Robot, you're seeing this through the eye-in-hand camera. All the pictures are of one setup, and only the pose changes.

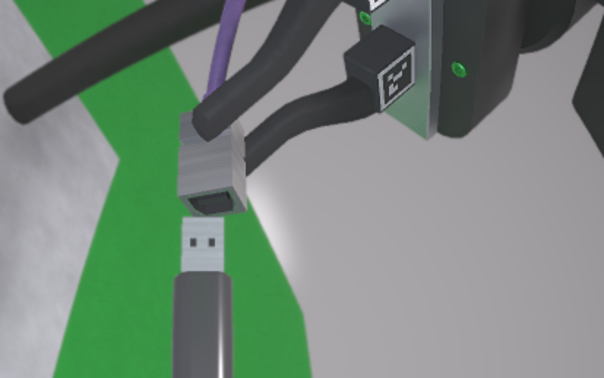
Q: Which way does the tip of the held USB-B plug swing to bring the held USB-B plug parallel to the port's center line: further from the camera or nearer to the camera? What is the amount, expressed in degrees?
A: Further, 1 degree

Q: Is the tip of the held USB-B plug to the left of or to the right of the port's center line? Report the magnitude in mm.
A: Left, 2 mm

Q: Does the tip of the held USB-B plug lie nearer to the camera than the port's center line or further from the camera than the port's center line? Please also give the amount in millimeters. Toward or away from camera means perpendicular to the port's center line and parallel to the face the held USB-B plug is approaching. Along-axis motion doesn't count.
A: Nearer, 1 mm
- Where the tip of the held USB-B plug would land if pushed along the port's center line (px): [203, 202]

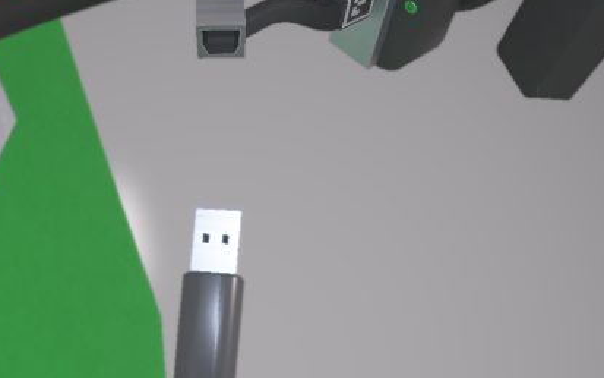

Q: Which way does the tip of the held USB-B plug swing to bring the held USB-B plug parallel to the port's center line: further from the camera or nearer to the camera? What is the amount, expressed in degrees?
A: Further, 14 degrees

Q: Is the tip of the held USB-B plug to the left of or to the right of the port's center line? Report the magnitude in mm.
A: Left, 1 mm

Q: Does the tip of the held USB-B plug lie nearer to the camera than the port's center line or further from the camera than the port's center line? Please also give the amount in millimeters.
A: Nearer, 1 mm
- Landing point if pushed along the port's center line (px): [217, 38]

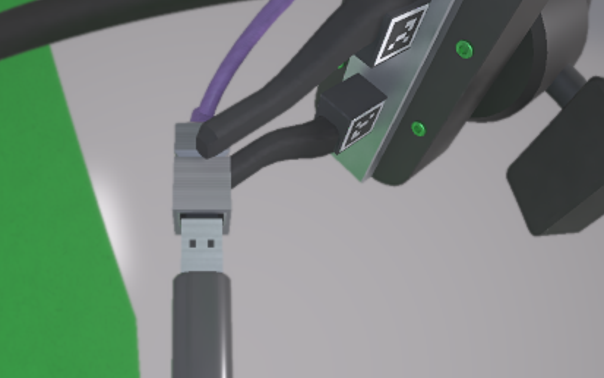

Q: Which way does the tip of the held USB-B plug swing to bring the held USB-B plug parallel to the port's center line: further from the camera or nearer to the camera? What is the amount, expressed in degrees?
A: 0 degrees

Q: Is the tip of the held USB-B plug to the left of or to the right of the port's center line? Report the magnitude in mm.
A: 0 mm

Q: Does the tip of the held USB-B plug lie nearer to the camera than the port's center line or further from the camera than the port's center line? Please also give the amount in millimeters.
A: 0 mm
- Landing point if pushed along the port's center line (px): [201, 222]

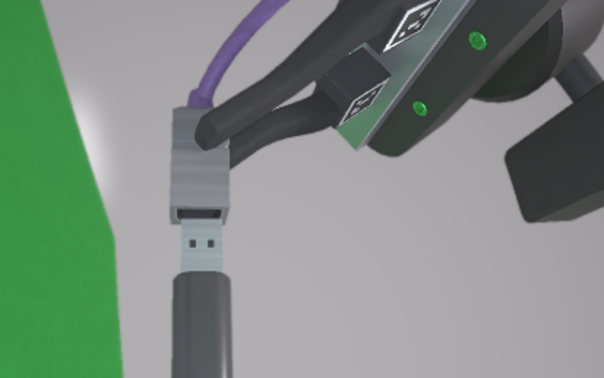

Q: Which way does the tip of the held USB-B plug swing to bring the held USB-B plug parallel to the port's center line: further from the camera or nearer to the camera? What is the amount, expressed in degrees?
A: Nearer, 9 degrees

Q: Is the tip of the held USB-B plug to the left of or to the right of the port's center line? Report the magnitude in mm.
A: Right, 1 mm

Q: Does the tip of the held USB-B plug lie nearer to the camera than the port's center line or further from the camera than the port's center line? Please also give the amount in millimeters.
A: Further, 2 mm
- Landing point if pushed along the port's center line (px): [201, 218]

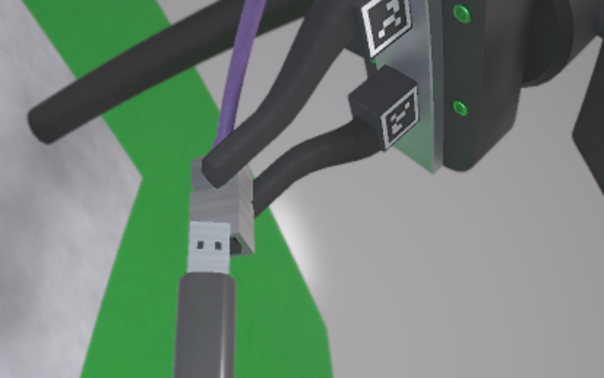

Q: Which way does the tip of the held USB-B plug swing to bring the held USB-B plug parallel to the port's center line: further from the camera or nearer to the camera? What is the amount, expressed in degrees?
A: Nearer, 2 degrees

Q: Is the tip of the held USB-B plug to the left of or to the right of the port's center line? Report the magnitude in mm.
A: Left, 3 mm

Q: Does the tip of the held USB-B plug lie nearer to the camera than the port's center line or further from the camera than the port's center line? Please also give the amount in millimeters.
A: Nearer, 9 mm
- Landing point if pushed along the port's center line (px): [209, 228]

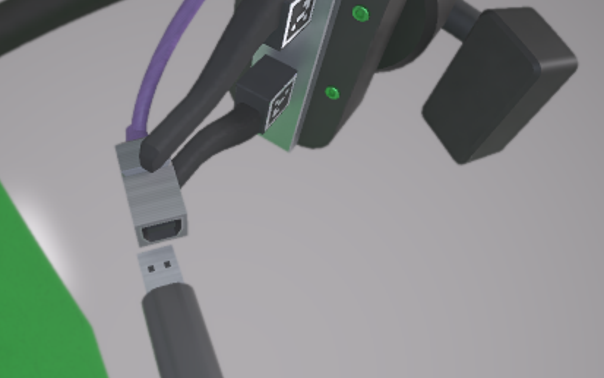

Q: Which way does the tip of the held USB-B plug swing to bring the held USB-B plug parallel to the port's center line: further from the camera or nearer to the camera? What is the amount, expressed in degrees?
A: Nearer, 20 degrees

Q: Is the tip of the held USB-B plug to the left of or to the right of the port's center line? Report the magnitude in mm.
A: Left, 3 mm

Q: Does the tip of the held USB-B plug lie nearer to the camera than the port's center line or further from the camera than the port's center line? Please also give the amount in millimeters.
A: Further, 3 mm
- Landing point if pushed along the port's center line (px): [151, 239]
